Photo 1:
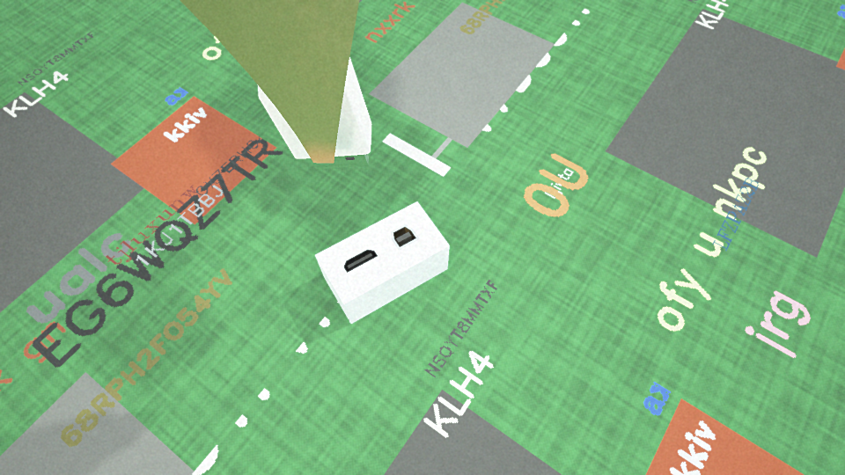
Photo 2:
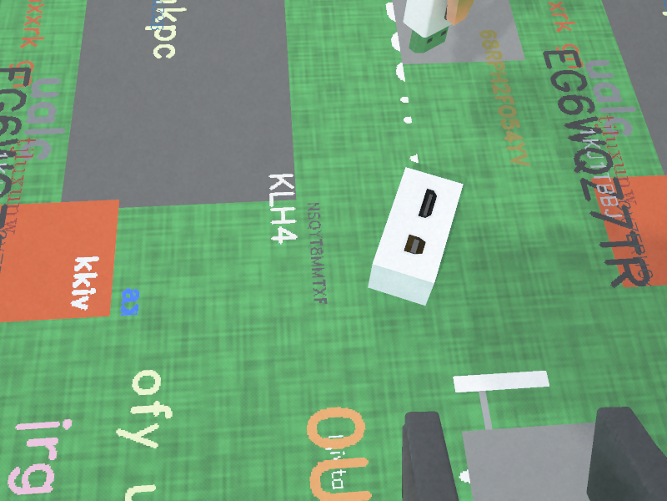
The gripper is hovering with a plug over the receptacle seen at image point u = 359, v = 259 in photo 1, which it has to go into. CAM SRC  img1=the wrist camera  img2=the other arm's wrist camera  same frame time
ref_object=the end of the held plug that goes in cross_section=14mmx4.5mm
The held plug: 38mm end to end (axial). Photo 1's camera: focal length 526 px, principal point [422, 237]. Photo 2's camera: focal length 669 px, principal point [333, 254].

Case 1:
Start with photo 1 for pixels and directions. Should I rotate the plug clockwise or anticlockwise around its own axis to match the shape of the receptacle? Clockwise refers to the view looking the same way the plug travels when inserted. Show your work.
Across its lower end, its midline runs from [317, 162] to [369, 159]
Matched to the receptacle, that would run from [319, 174] to [365, 147]
So it's rolled about 32° clockwise
So: Anticlockwise
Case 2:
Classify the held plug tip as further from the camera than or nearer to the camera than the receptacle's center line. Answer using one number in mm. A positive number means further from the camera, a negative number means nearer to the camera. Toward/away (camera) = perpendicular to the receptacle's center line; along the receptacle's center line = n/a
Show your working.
Photo 1: lower end at [342, 161], receptacle at [359, 259]
Photo 2: lower end at [429, 44], receptacle at [428, 203]
Let g be the gap along the axis, d the offset away from photo 1's camera, and s the offset to the right in photo 1
s ≈ 2.2 mm
In photo 1 it looks 26.3 mm out along the axis: 0.46 g + 0.89 d - 0.01 s = 26.3
In photo 2 it looks 48.5 mm out along the axis: 0.55 g - 0.24 d - 0.8 s = 48.5
Solving: g = 85.1 mm, d = -14.4 mm
So: -14.4
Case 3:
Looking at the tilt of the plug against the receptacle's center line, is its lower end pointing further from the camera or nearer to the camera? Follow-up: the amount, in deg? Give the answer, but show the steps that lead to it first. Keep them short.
If it were straight, the plug would be seen about 38° from end-on
It's seen about 36° from end-on
Its tail end leans 38 - 36 = 2° nearer to the camera, so its lower end points further from the camera
So: 2 degrees further
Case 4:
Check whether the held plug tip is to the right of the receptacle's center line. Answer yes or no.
Yes
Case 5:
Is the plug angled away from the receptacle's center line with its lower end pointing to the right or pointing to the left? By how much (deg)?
7 degrees right
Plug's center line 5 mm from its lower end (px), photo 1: [338, 150]
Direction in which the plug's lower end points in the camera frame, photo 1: [0.11, 0.42, 0.90]
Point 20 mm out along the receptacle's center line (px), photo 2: [436, 177]
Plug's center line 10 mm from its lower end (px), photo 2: [435, 17]
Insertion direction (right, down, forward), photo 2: [-0.04, 0.46, 0.89]
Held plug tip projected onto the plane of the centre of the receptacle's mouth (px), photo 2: [396, 190]
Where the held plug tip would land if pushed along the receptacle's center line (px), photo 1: [372, 289]
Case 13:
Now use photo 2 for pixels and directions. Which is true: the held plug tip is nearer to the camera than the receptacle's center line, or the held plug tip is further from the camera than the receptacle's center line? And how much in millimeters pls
2.8 mm further
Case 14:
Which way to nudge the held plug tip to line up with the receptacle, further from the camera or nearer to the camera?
Nearer
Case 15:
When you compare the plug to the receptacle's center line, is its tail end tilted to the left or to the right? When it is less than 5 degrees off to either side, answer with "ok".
ok
